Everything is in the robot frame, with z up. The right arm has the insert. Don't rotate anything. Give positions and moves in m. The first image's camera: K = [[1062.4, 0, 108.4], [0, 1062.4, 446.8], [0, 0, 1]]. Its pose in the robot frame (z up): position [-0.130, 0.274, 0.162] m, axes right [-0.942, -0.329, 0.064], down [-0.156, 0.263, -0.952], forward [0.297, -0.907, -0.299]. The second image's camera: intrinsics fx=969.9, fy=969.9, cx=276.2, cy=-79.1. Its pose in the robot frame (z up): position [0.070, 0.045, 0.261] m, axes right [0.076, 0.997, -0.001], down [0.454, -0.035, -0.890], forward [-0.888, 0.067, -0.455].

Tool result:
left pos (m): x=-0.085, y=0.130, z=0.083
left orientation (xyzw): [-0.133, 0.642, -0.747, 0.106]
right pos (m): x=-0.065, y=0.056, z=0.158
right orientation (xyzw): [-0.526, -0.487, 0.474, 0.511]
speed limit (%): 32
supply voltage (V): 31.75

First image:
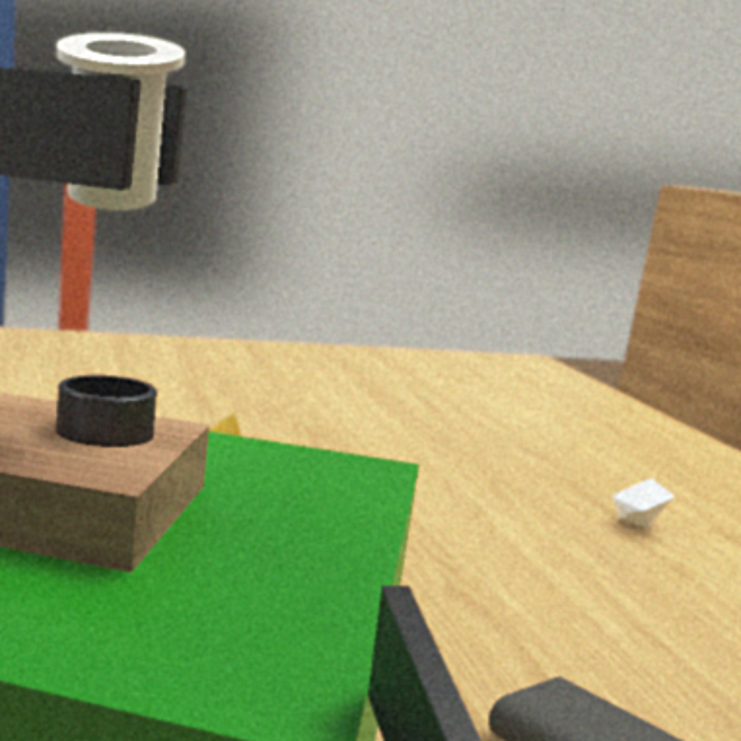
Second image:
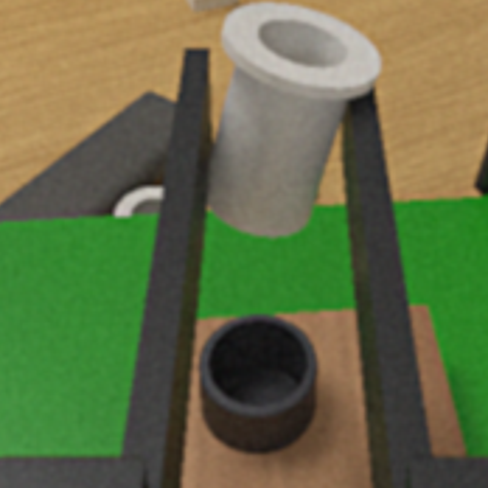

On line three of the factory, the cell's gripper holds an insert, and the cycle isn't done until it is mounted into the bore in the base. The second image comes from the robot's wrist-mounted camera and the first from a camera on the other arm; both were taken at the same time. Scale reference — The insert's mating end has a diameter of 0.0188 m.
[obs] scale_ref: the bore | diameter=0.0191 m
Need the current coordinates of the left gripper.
x=-0.085, y=0.130, z=0.083
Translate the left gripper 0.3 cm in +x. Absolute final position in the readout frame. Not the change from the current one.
x=-0.082, y=0.130, z=0.083
